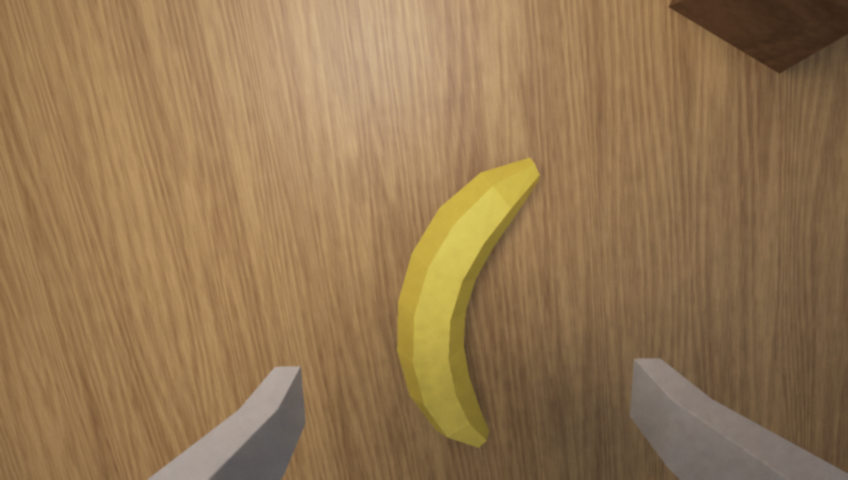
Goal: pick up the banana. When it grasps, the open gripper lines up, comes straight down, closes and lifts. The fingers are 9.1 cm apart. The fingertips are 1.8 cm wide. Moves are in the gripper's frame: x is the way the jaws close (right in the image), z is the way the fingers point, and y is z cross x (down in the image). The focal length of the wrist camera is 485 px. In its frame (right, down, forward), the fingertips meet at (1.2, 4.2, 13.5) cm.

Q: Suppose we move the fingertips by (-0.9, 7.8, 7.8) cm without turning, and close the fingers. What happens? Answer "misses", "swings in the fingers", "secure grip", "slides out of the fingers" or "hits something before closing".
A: slides out of the fingers

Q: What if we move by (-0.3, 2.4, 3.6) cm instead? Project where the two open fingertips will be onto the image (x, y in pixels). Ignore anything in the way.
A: (325, 404) and (578, 398)

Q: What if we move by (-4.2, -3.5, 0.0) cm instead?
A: (133, 276) and (479, 268)

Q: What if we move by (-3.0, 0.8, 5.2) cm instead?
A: (260, 345) and (496, 339)

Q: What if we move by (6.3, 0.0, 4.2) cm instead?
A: (504, 331) and (758, 325)

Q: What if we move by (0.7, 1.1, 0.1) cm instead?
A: (331, 428) and (651, 421)

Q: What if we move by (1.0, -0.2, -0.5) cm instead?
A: (335, 396) and (678, 389)
